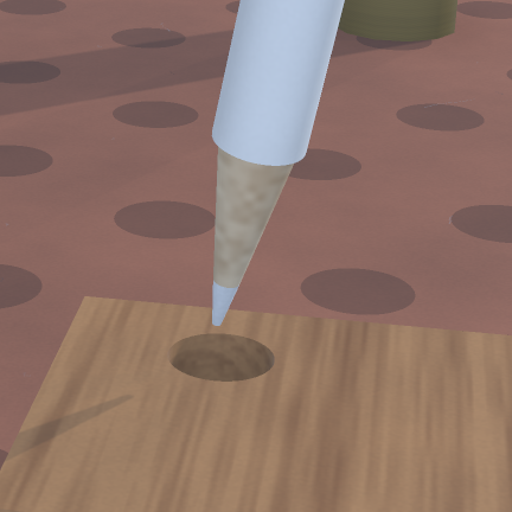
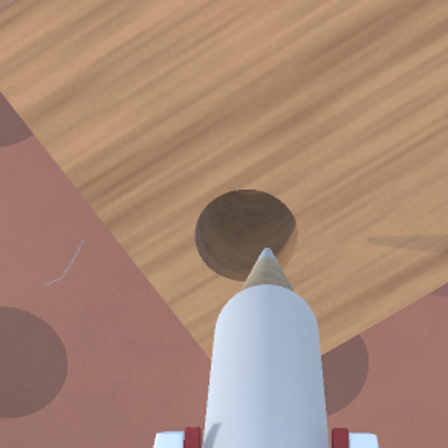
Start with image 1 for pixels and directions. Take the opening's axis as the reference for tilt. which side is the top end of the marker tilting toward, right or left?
right
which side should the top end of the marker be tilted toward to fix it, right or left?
left
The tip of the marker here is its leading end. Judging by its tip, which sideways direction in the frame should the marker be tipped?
Right
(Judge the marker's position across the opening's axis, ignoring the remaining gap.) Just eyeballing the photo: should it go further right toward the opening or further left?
It should go further right.
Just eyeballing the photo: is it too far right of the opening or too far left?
It's too far left.
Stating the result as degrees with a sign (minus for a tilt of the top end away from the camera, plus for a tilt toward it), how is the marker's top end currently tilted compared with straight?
+8°
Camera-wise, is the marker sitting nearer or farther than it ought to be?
nearer
